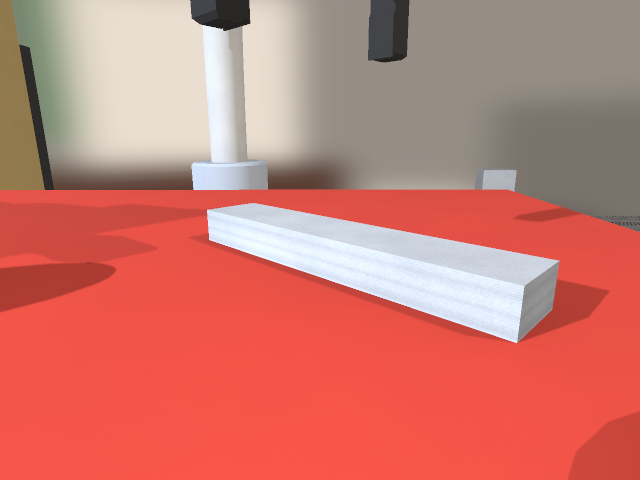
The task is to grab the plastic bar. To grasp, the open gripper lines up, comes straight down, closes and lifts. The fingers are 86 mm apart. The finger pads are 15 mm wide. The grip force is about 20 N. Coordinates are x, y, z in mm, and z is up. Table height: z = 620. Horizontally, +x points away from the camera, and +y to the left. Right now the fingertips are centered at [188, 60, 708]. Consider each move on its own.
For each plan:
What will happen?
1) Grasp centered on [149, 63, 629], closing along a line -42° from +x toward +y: It's held firmly, and lifts cleanly.
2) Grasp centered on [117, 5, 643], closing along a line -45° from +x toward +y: The fingers miss it, and close on air.
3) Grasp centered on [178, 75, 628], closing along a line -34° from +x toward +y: It's held firmly, and lifts cleanly.
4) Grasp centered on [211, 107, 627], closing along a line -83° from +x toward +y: It slips out as the fingers close.
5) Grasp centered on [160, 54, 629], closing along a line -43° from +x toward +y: It's held firmly, and lifts cleanly.
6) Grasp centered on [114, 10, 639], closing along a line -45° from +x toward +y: The fingers miss it, and close on air.
